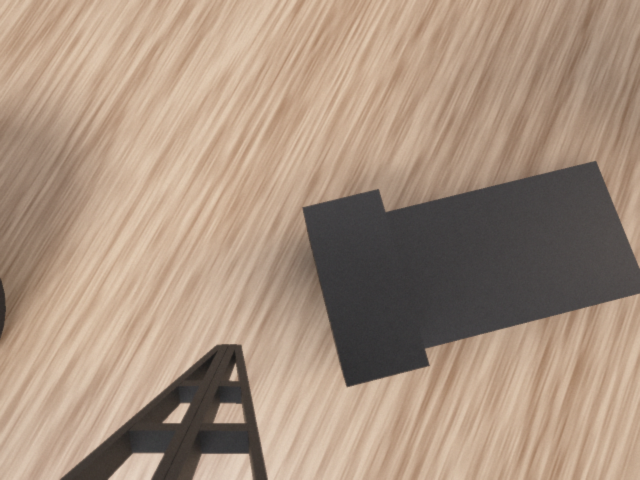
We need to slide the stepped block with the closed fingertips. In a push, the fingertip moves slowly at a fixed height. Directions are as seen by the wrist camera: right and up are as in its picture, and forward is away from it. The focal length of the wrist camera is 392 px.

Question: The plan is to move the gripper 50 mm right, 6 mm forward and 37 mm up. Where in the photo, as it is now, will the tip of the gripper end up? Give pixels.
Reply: (384, 234)

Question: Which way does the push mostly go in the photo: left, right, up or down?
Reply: right

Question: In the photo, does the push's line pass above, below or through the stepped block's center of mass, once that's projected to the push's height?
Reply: Above it

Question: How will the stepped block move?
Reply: It slides, and turns clockwise by about 10° (seen from above).

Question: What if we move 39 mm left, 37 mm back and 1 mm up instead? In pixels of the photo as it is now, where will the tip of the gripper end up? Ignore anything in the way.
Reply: (16, 391)

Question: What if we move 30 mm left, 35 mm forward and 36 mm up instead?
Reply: (175, 238)

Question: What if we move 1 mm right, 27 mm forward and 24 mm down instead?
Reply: (249, 392)

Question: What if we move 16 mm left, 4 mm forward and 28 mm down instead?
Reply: (185, 432)

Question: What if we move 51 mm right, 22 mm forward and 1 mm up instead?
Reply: (378, 330)

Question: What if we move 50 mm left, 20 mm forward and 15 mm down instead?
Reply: (107, 375)

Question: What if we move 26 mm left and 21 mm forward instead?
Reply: (173, 333)
